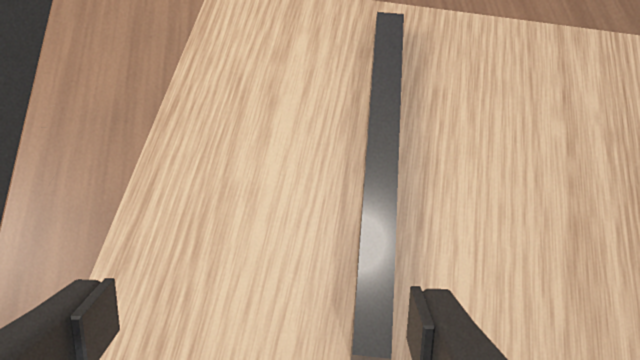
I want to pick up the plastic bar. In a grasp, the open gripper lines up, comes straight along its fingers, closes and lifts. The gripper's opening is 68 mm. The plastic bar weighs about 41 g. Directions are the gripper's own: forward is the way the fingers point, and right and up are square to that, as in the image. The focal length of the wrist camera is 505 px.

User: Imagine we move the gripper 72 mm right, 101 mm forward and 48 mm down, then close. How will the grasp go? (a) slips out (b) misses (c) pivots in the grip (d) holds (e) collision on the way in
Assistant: e
